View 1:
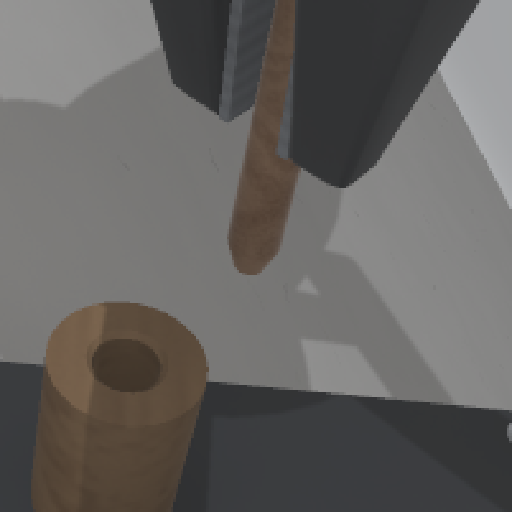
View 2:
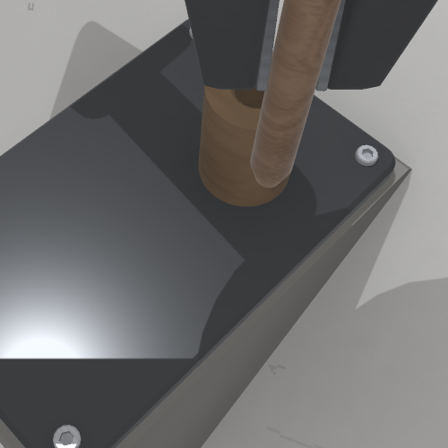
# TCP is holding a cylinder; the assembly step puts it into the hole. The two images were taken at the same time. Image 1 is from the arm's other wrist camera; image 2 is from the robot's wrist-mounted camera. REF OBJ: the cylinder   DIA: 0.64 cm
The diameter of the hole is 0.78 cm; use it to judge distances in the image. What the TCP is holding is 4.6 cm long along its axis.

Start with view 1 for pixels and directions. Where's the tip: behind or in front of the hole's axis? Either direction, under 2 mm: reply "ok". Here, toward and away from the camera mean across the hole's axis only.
behind
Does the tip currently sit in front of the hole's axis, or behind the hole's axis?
behind
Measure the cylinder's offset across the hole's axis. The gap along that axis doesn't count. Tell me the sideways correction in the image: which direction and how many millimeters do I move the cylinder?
Left, 11 mm
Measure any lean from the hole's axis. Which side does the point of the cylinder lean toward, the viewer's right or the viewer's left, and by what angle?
The viewer's right, 2°
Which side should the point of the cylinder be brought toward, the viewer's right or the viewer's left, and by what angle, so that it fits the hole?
The viewer's left, 2°
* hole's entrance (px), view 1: (127, 360)
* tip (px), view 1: (248, 264)
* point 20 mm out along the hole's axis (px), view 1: (153, 223)
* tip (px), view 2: (267, 177)
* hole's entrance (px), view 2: (257, 87)
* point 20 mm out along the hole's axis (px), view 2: (270, 4)
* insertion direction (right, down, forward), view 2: [0.00, 0.56, 0.83]
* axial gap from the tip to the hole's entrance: 3 mm
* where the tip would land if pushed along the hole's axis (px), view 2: (265, 187)
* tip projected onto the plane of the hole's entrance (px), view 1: (243, 282)
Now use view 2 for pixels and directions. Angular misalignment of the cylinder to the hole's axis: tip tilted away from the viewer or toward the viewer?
toward
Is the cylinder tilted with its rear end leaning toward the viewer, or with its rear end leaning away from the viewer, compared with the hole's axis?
away
